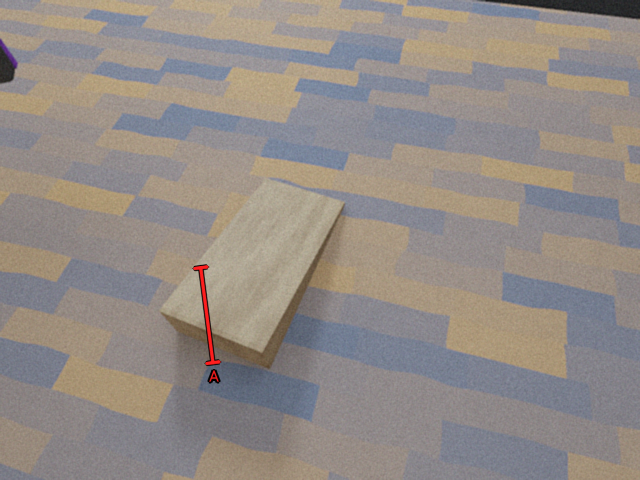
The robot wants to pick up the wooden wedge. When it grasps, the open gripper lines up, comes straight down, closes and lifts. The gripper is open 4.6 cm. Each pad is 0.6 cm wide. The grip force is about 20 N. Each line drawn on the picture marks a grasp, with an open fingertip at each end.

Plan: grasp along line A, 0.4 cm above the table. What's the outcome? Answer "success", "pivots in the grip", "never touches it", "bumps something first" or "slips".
slips
